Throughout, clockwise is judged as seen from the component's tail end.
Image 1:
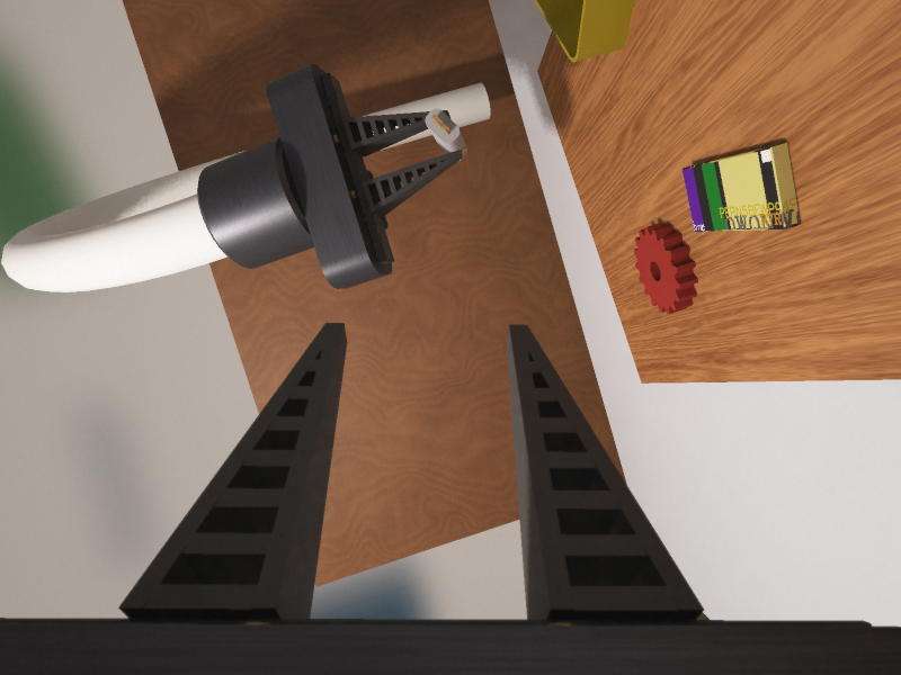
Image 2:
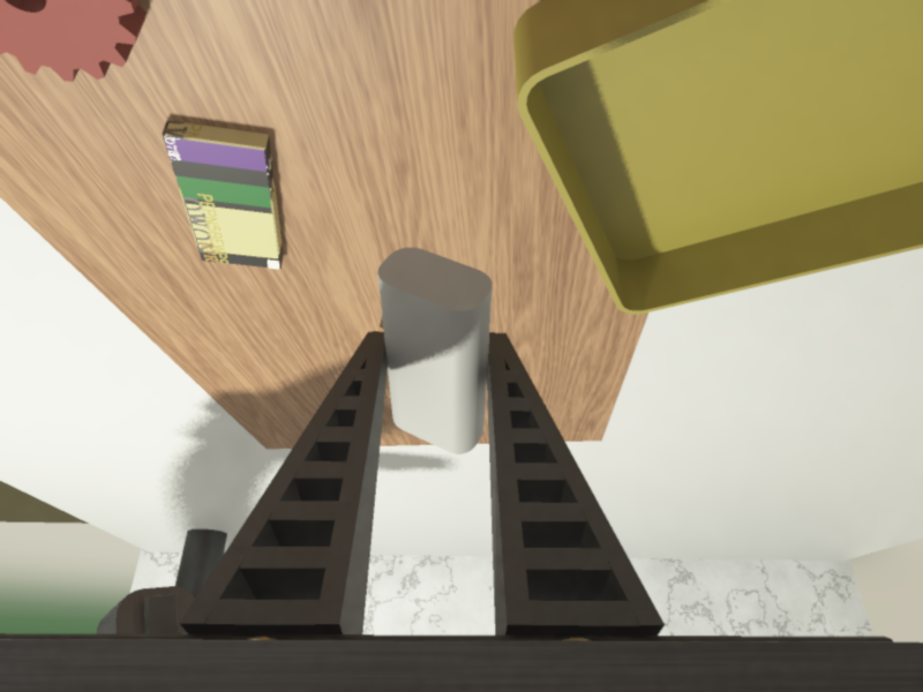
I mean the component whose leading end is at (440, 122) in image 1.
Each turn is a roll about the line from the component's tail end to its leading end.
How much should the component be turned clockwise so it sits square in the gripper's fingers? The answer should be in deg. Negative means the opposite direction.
-28.5
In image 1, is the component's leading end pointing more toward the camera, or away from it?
Toward
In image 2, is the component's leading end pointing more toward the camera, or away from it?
Away
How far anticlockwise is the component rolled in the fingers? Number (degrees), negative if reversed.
-28.5
